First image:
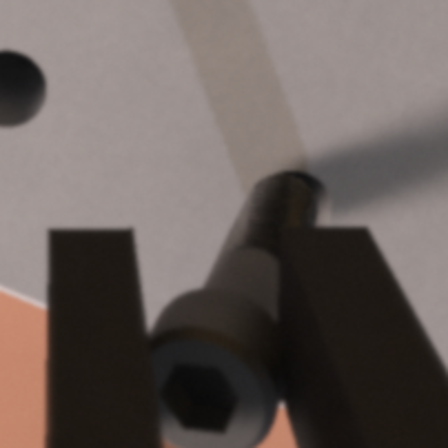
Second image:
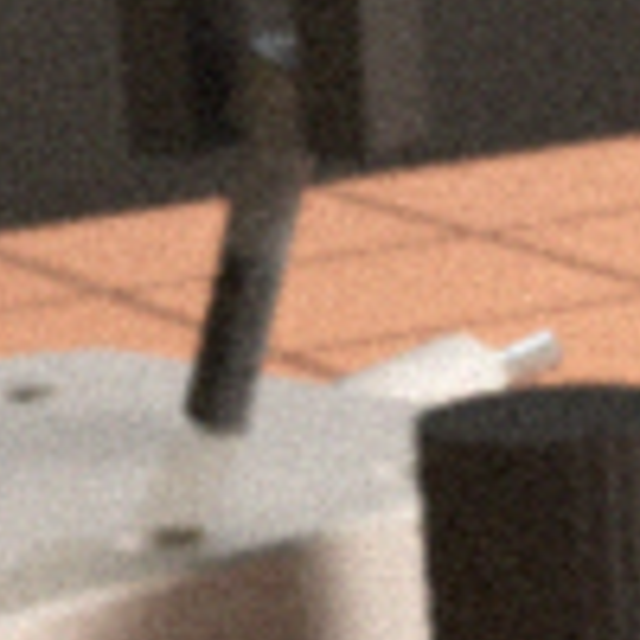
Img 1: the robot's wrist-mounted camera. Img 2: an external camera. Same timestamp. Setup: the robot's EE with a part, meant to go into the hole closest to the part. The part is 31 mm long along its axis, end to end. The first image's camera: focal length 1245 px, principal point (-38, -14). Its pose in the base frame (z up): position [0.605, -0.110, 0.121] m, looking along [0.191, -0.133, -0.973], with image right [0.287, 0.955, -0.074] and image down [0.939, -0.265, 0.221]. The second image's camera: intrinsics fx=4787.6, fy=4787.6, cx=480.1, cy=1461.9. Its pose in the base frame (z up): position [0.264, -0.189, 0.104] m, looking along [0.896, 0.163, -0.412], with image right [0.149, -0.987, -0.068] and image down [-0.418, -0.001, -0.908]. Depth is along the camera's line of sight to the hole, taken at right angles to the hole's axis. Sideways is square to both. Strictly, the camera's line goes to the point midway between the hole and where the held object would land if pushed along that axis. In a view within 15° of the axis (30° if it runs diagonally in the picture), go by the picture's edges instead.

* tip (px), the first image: (283, 205)
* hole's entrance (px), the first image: (290, 208)
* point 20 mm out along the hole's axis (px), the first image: (342, 320)
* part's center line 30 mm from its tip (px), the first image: (203, 391)
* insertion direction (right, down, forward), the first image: [0.07, -0.22, 0.97]
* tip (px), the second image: (214, 419)
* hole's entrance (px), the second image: (210, 430)
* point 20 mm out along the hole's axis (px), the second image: (188, 184)
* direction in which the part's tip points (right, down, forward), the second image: [-0.25, 0.83, 0.50]
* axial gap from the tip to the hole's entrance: 1.0 mm
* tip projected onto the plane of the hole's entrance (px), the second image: (215, 432)
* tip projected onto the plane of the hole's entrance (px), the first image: (281, 200)

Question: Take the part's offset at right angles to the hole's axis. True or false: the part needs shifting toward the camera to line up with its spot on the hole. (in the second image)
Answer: False

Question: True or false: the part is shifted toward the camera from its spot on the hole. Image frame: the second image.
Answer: True

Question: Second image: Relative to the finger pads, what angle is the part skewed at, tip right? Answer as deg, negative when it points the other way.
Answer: -19

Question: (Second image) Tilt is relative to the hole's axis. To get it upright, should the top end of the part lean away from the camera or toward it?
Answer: away

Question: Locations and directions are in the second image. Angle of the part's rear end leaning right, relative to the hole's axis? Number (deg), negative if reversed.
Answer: 18

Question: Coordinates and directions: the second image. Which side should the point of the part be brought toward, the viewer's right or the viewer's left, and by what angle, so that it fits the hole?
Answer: The viewer's right, 18°
